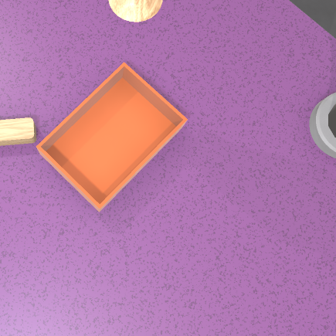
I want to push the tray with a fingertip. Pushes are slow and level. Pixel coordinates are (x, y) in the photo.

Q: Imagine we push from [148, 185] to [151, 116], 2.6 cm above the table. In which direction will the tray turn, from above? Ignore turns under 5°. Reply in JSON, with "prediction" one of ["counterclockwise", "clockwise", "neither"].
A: {"prediction": "counterclockwise"}
